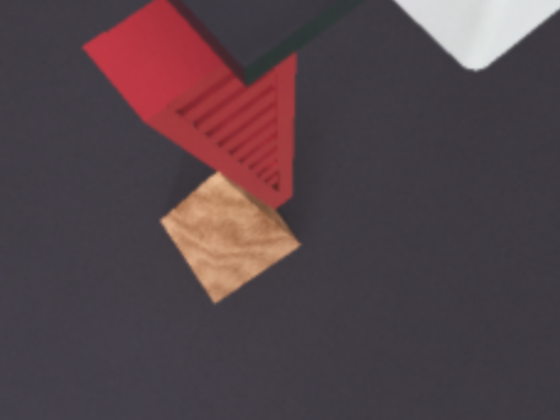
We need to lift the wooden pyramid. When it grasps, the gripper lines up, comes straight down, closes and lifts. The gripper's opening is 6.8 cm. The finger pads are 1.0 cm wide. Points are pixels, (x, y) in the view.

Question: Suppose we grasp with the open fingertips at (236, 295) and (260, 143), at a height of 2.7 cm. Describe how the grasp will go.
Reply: It slips out as the fingers close.
